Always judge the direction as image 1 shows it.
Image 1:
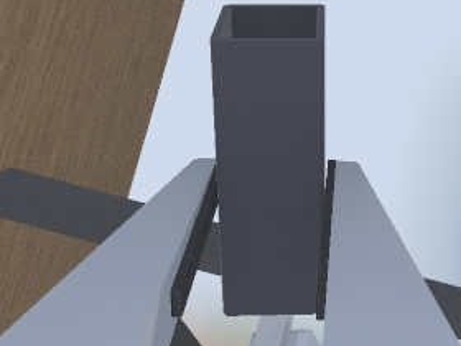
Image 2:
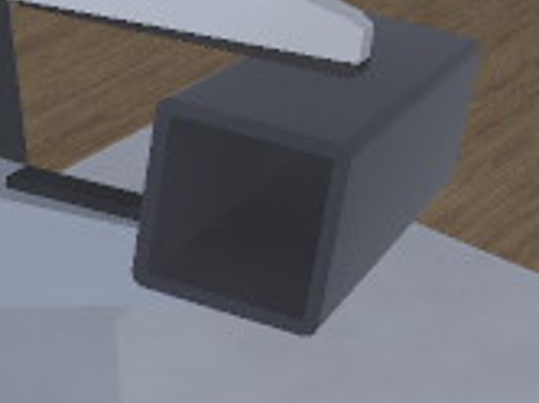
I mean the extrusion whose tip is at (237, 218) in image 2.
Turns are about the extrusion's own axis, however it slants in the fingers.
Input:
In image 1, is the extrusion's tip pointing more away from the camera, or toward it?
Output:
Away
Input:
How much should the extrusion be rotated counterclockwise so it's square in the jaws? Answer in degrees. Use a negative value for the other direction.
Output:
-2
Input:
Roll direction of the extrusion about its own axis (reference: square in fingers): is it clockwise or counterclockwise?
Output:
Counterclockwise
